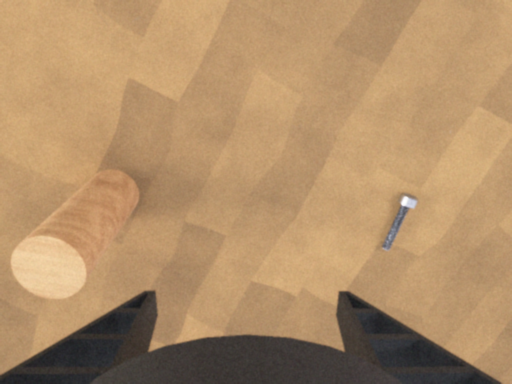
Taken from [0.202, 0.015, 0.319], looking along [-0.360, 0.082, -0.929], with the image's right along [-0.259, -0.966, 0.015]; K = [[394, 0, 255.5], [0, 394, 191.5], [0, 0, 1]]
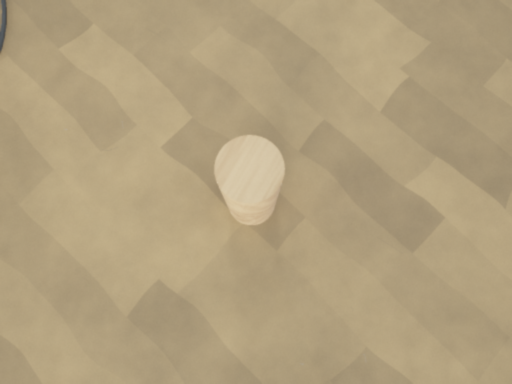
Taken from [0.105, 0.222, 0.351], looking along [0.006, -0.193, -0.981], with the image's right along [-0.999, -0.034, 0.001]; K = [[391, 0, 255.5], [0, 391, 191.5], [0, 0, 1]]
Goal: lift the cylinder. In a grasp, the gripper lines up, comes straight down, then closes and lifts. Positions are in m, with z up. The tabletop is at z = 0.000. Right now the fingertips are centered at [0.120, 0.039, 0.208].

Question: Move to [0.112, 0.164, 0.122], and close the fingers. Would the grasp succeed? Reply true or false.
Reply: false

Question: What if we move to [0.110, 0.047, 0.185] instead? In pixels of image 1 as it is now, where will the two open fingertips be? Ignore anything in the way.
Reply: [158, 292] and [309, 292]
